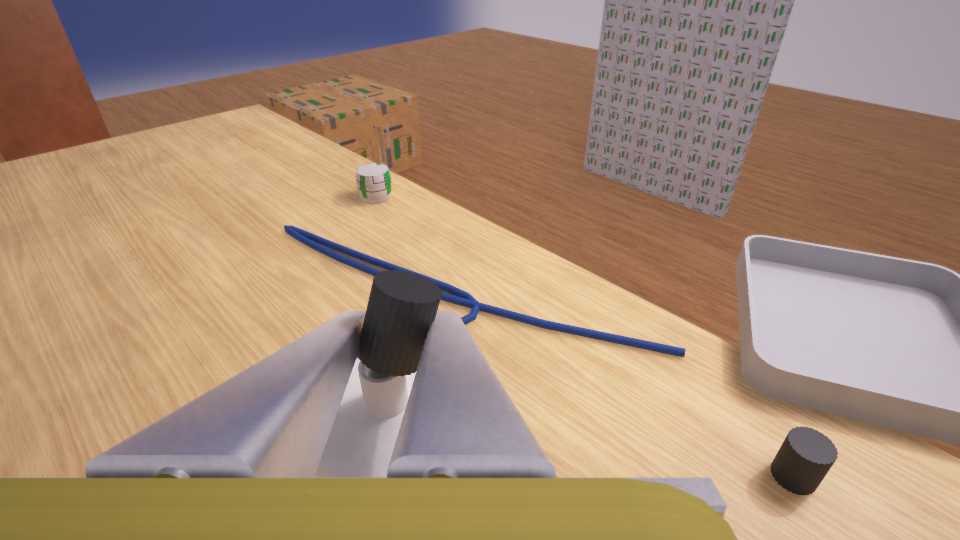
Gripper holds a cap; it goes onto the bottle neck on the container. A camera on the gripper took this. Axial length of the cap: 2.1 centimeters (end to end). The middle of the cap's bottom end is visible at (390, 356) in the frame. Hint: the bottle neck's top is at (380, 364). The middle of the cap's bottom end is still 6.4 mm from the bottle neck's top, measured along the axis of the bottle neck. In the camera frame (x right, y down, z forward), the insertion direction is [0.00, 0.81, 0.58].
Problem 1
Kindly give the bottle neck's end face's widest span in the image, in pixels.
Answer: 47 px
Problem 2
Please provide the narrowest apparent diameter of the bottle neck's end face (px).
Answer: 32 px
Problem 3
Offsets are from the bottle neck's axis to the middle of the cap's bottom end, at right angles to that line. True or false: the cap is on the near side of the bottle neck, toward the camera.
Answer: True
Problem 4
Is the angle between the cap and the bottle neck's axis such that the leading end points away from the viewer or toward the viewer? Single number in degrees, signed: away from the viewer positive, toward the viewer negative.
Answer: -9
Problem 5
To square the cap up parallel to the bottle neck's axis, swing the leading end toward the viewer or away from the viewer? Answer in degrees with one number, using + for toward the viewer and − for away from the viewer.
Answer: -9
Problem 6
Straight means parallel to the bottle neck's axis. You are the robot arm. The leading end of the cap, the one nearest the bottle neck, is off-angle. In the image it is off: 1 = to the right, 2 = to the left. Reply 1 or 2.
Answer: 2
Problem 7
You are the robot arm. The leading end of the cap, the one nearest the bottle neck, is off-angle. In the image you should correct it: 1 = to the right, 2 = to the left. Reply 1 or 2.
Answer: 1
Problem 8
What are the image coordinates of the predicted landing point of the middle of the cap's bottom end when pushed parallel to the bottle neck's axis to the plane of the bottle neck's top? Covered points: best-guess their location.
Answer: (392, 373)
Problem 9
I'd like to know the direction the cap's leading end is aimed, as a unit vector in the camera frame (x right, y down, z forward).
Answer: [-0.28, 0.89, 0.36]
